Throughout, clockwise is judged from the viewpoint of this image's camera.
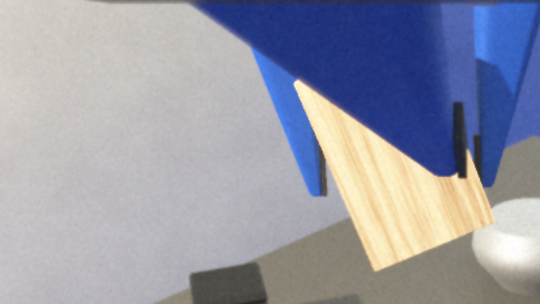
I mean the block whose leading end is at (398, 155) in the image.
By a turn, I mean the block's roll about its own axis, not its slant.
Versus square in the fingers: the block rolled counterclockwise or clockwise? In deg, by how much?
Counterclockwise, 19°

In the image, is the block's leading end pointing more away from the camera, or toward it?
Toward
